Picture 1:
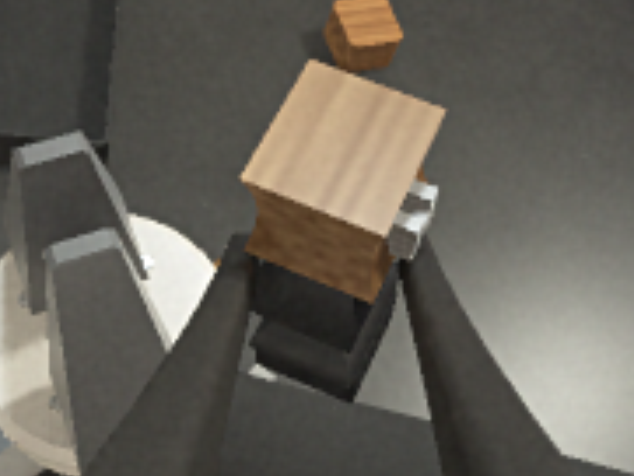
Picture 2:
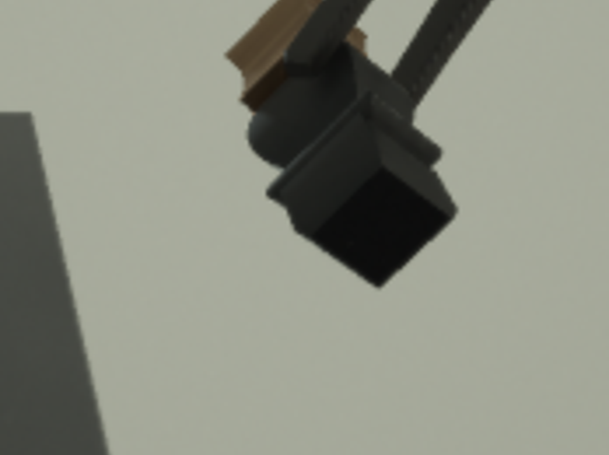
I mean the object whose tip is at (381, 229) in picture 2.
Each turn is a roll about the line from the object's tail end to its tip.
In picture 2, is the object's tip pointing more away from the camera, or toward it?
toward

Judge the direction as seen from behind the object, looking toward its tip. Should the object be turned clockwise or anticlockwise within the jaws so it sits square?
anticlockwise

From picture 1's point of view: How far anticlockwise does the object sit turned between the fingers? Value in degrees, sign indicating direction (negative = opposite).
-24

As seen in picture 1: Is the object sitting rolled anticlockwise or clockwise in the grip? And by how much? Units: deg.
24° clockwise
